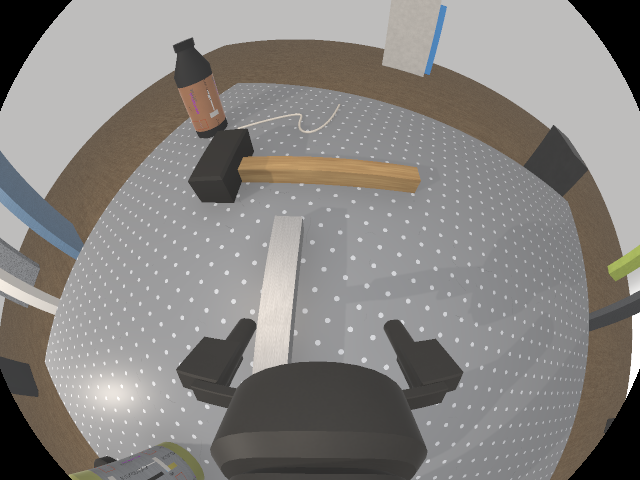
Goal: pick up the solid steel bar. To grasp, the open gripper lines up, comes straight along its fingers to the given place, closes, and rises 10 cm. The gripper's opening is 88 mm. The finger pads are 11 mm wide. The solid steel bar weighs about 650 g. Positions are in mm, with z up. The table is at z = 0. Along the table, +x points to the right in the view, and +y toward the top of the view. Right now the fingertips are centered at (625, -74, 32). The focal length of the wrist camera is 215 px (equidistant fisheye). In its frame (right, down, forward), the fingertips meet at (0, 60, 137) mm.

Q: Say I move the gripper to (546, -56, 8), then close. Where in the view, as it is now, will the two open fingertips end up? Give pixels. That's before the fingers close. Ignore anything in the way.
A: (187, 298) and (277, 307)

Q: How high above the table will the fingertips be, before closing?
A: 8 mm

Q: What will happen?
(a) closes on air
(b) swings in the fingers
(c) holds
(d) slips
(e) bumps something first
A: e

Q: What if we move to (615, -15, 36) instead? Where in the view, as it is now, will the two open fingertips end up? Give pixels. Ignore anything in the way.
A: (251, 246) and (365, 247)

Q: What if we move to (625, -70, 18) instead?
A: (262, 321) and (377, 322)
